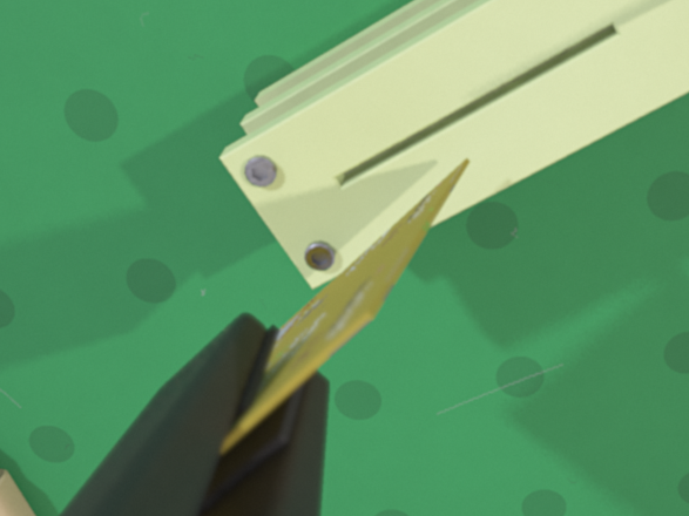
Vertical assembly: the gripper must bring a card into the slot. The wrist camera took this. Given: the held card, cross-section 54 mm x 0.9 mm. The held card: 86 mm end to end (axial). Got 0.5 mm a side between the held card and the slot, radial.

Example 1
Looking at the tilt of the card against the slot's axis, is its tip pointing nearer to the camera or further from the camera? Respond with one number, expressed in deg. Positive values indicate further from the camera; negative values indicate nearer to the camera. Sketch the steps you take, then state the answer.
Tip at (358, 260)
50 mm back along its center line: (282, 357)
If it were straight, that would be at (320, 415)
The difference has a component of 47.7 px nearer to the camera
At about 6.13 px/mm, that's 47.7 / 6.13 = 7.8 mm
Its rear end leans asin(7.8 / 50) = 9° that way, so its tip points further from the camera
=> 9
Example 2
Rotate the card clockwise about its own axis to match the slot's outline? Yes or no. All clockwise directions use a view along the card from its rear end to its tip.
Yes
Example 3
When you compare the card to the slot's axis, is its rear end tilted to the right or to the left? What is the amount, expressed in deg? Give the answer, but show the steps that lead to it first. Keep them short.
Tip at (358, 260)
50 mm back along its center line: (282, 357)
If it were straight, that would be at (320, 415)
The difference has a component of 45.7 px to the left
At about 7.35 px/mm, that's 45.7 / 7.35 = 6.2 mm
Its rear end leans asin(6.2 / 50) = 7° that way, so its tip points to the right
=> Left, 7°
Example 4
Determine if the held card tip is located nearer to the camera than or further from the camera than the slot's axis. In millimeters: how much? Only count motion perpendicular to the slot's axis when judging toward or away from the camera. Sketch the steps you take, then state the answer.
Tip at (358, 260), slot at (471, 109)
Gap along the axis ≈ 8.7 mm
Pushed straight in, it lands at (363, 240)
Its miss has a component of 146.4 px further from the camera
Scale that way ≈ 5.25 px/mm
Offset = 146.4 / 5.25 = 27.9 mm
=> Further, 27.9 mm
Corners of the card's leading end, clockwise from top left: (260, 346), (461, 162), (464, 166), (263, 349)
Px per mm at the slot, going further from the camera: 5.6
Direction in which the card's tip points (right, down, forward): [0.13, -0.34, 0.93]
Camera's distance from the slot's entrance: 19.2 cm
